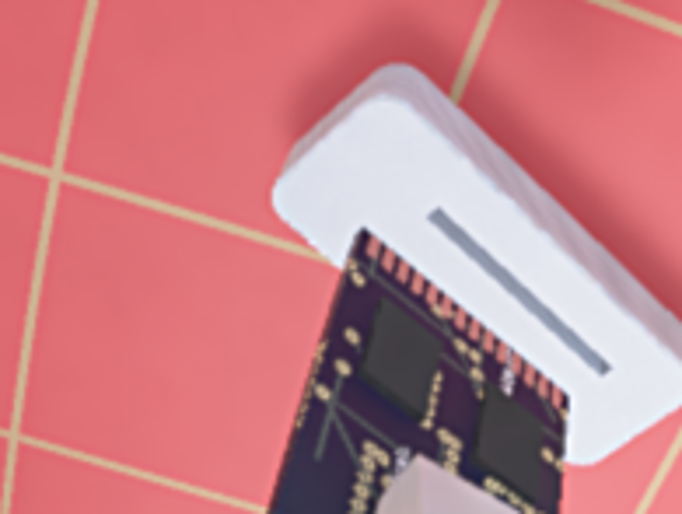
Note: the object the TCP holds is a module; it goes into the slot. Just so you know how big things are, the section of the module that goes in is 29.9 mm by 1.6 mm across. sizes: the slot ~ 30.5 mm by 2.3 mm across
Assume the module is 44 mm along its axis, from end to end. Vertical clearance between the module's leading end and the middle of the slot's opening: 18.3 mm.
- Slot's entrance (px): [522, 294]
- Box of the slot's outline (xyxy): [424, 205, 614, 378]
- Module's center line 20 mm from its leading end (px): [442, 434]
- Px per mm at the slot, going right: 8.4
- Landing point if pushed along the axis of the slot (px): [483, 227]
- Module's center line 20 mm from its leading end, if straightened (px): [442, 434]
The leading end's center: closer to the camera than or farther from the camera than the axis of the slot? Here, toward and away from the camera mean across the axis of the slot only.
Closer
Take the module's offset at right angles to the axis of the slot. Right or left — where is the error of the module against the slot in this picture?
Left
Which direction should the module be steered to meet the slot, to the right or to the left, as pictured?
It should be steered to the right.
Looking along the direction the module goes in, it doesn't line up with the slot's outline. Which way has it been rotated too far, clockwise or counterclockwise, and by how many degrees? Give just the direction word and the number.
counterclockwise 2
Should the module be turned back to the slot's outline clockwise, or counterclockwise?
clockwise
